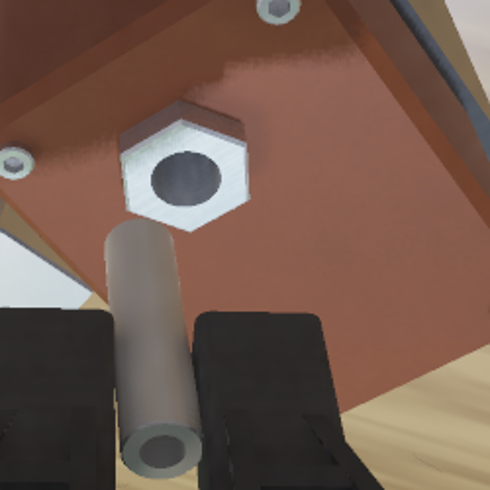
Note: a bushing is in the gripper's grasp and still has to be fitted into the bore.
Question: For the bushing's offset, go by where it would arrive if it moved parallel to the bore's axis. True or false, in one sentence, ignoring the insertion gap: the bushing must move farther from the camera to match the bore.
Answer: True, it must move farther from the camera.
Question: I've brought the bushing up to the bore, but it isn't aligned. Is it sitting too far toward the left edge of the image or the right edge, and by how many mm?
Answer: The left edge, 5.0 mm
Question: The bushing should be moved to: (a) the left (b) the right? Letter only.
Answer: b
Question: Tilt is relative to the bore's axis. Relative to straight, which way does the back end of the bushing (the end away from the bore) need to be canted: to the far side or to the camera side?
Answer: Far side
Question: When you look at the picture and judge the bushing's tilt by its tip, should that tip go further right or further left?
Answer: The tip should go further right.
